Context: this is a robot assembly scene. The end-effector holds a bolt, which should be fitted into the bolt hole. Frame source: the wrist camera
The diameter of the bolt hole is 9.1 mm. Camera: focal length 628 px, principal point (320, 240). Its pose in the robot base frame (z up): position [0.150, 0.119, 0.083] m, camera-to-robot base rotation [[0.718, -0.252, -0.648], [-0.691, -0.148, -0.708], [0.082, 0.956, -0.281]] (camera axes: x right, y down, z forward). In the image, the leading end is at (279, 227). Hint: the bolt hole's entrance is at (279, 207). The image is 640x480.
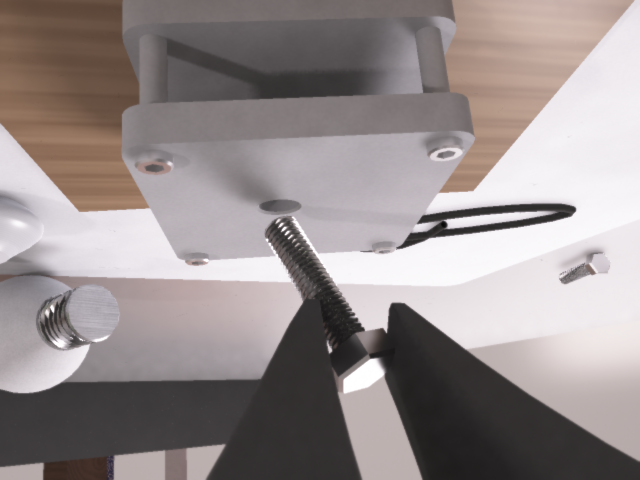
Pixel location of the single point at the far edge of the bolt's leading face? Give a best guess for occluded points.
(282, 236)
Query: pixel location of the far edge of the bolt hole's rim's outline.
(279, 213)
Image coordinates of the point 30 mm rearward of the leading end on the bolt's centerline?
(344, 334)
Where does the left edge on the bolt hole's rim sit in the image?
(259, 208)
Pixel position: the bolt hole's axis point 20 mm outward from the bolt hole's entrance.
(285, 294)
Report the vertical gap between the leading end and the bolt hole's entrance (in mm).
5 mm
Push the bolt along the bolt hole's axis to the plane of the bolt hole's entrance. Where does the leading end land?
(278, 206)
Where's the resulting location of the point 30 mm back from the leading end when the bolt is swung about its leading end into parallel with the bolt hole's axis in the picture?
(288, 363)
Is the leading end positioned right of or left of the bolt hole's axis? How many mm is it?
0 mm
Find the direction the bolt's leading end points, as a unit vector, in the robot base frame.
[-0.49, 0.06, -0.87]
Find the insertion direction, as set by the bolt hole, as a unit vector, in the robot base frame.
[0.00, 0.00, -1.00]
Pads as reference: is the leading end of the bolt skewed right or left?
Left
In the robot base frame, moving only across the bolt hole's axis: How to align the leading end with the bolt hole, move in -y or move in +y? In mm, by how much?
-y, 1 mm
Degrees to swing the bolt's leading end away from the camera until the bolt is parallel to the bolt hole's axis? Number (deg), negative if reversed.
-20
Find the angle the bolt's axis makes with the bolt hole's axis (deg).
30 degrees
